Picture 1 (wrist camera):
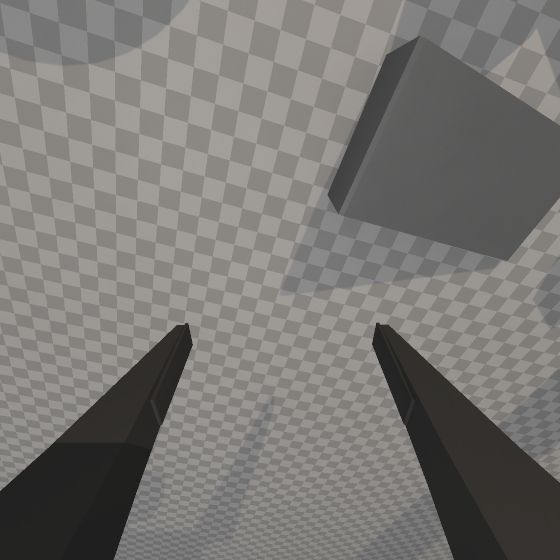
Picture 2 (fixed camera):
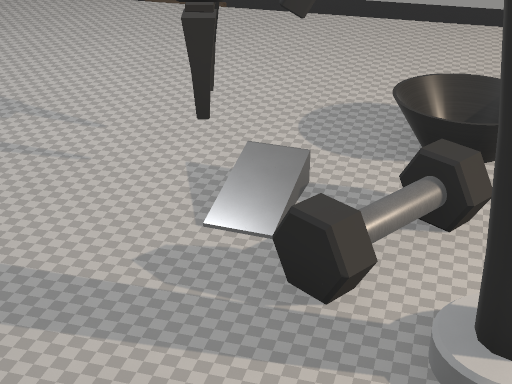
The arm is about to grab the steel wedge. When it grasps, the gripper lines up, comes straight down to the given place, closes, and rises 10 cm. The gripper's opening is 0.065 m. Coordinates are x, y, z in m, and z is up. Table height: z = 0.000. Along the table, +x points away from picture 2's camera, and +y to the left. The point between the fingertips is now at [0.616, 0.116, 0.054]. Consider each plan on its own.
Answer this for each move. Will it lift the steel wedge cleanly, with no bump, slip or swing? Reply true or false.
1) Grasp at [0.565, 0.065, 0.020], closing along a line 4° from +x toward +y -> false
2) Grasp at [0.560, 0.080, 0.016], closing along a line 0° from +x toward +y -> false
